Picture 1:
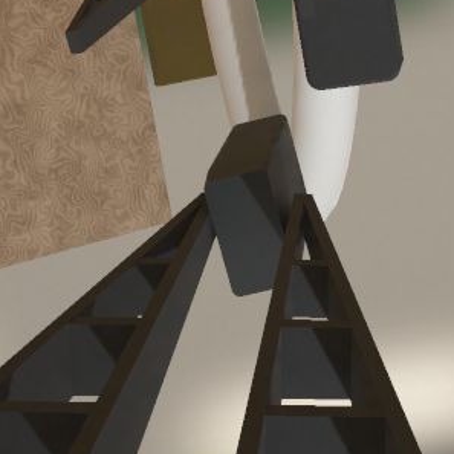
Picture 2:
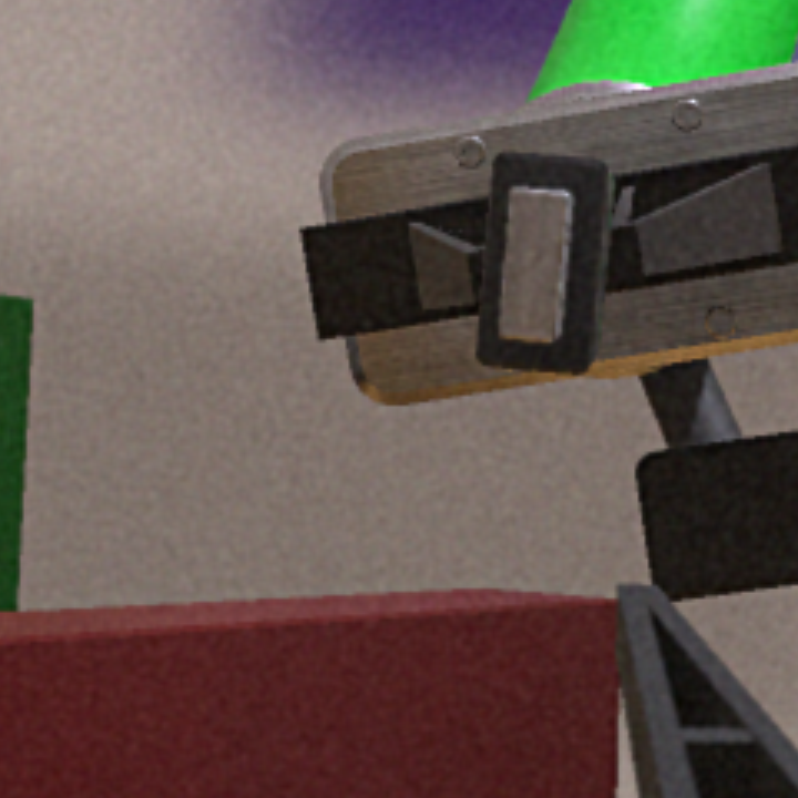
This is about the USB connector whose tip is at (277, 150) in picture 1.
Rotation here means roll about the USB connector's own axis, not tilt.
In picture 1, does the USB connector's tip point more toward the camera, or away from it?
away

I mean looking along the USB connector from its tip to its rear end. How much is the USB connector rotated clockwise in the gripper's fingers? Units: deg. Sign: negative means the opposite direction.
+14

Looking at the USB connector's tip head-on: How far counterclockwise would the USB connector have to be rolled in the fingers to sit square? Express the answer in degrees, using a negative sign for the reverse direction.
+14

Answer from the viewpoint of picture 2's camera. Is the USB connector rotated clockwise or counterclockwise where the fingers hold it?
clockwise
